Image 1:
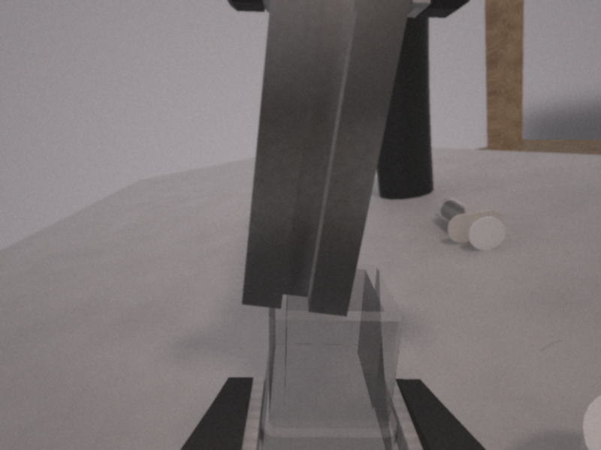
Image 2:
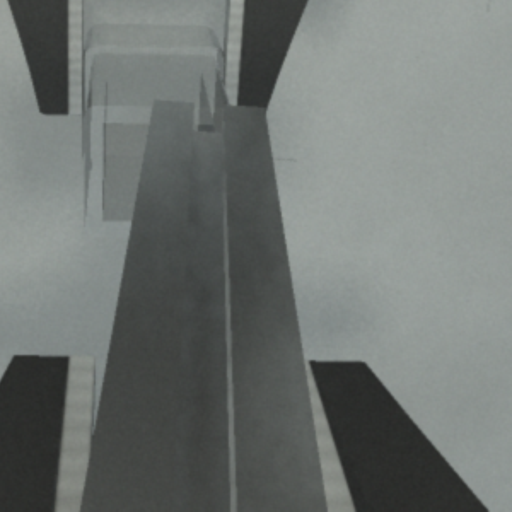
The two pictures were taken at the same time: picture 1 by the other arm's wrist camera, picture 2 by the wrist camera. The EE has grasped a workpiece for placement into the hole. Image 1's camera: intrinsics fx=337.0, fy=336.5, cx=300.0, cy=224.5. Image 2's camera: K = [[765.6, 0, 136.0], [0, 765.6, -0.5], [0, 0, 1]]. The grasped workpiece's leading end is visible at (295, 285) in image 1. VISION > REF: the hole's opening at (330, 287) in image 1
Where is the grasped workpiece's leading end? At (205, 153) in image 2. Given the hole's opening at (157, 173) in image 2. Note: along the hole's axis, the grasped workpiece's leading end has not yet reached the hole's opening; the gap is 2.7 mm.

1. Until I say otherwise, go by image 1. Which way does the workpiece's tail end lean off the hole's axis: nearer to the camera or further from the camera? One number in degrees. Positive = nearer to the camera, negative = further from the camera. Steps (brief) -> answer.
Tip at (295, 285)
30 mm back along its center line: (323, 89)
If it were straight, that would be at (299, 87)
The difference has a component of 0.3 px further from the camera
At about 0.62 px/mm, that's 0.3 / 0.62 = 0.5 mm
Its tail end leans asin(0.5 / 30) = 1° that way, so its tip points nearer to the camera
Answer: -1
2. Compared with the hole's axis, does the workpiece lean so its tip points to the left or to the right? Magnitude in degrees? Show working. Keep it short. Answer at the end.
Tip at (295, 285)
30 mm back along its center line: (323, 89)
If it were straight, that would be at (299, 87)
The difference has a component of 23.6 px to the right
At about 7.35 px/mm, that's 23.6 / 7.35 = 3.2 mm
Its tail end leans asin(3.2 / 30) = 6° that way, so its tip points to the left
Answer: left, 6 deg
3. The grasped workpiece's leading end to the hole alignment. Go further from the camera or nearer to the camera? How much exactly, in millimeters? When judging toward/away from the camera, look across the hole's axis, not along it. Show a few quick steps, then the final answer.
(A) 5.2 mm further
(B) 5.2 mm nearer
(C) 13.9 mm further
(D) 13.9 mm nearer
Image 1: tip at (295, 285), hole at (330, 287)
Image 2: tip at (205, 153), hole at (157, 173)
Let g be the gap along the axis, d the offset away from image 1's camera, and s the offset to the right in image 1
s ≈ -6.1 mm
In image 1 it looks -0.2 mm out along the axis: 0.88 g + 0.47 d + 0.03 s = -0.2
In image 2 it looks -2.2 mm out along the axis: 0.49 g + 0.86 d - 0.15 s = -2.2
Solving: g = 2.8 mm, d = -5.2 mm
Answer: A
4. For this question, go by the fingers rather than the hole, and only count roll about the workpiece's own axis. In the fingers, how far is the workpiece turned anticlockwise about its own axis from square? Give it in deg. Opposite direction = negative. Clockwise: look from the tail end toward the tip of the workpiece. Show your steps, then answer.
Across its tip, its midline runs from (249, 280) to (340, 291)
Square in the fingers, that would run from (249, 280) to (340, 291)
So it's rolled about 0°
Answer: 0
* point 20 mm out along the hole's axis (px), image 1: (337, 175)
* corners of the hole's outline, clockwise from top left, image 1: (287, 267), (365, 269), (384, 311), (285, 310)
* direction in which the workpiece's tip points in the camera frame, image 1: [-0.13, 0.95, 0.30]
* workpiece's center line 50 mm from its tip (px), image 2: (199, 467)
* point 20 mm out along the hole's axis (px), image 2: (164, 258)
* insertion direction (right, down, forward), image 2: [-0.01, -0.28, 0.96]
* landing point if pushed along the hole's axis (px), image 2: (203, 144)
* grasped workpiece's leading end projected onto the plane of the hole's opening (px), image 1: (294, 300)
